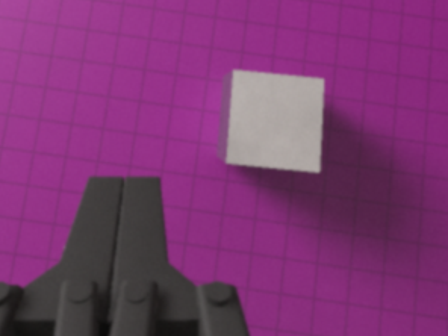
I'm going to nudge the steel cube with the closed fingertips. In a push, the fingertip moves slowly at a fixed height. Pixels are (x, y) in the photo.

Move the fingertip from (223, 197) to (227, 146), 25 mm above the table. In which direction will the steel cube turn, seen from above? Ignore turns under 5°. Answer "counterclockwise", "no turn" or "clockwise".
clockwise
